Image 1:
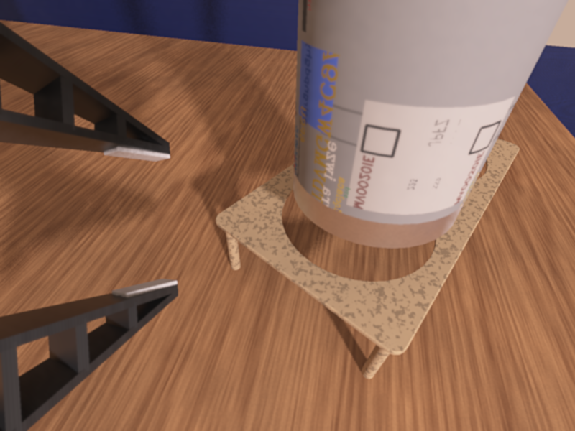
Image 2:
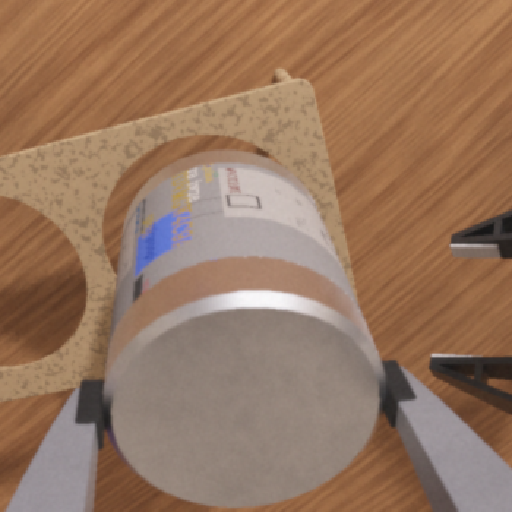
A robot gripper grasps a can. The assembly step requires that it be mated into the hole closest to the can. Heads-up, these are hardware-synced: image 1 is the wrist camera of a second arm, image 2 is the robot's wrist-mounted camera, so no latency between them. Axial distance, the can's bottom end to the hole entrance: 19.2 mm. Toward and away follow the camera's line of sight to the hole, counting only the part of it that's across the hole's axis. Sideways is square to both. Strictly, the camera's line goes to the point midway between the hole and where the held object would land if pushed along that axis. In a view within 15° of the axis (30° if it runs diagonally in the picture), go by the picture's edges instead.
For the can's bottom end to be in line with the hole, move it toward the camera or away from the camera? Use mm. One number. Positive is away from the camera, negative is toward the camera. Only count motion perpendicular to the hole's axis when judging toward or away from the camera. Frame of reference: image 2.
5.2
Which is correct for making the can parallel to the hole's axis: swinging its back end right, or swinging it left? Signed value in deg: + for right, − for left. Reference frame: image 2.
1
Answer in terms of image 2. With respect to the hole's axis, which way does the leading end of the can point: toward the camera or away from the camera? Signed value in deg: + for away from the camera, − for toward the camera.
-3
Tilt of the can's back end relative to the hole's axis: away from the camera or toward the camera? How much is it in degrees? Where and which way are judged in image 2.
Away, 3°
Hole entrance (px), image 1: (357, 216)
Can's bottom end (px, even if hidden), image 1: (370, 194)
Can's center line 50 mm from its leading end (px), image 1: (406, 47)
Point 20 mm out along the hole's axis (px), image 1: (367, 181)
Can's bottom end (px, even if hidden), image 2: (222, 240)
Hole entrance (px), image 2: (205, 233)
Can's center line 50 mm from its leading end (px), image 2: (235, 336)
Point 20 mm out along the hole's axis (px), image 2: (209, 260)
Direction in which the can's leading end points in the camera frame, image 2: [-0.06, -0.31, 0.95]
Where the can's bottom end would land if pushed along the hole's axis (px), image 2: (217, 216)
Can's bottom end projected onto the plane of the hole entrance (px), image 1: (360, 228)
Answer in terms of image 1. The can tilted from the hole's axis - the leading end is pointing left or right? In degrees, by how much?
Right, 3°
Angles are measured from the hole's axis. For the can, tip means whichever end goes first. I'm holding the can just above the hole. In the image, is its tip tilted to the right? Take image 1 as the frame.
Yes
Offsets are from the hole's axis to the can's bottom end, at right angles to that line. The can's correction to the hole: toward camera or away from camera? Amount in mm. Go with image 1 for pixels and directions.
Away from camera, 6.4 mm.
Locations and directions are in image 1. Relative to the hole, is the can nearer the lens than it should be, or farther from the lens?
Nearer
